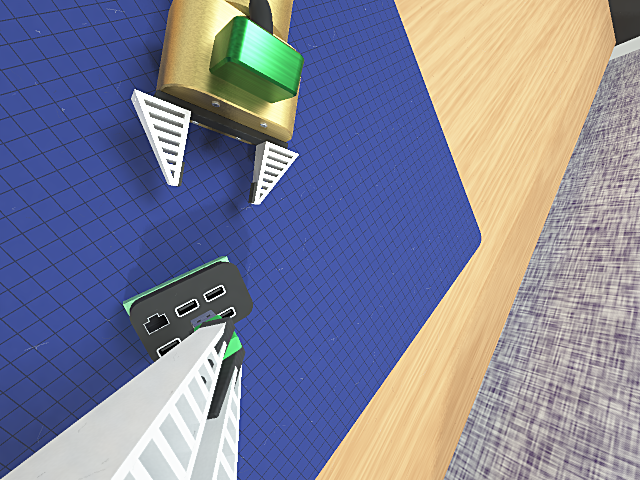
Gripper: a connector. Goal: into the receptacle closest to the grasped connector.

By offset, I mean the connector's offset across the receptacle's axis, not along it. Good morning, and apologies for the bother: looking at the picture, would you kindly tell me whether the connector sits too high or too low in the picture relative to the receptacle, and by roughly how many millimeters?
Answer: Too high, by 2 mm

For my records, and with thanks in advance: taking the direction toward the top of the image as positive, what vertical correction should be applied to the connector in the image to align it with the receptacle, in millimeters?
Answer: -2 mm

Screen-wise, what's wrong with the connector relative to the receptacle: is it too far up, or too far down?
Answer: It's too far up on the screen.

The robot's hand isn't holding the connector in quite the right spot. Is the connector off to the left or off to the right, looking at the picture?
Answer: It's off to the right.

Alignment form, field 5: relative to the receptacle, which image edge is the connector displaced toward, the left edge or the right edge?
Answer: Right edge

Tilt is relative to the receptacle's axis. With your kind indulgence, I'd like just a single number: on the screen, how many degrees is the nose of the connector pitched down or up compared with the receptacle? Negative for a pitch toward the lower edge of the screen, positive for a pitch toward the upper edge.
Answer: +9.2°

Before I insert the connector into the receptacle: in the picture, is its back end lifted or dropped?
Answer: Dropped

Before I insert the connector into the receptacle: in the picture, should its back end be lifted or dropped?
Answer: Lifted

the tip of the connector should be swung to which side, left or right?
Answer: right

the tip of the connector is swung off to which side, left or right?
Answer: left
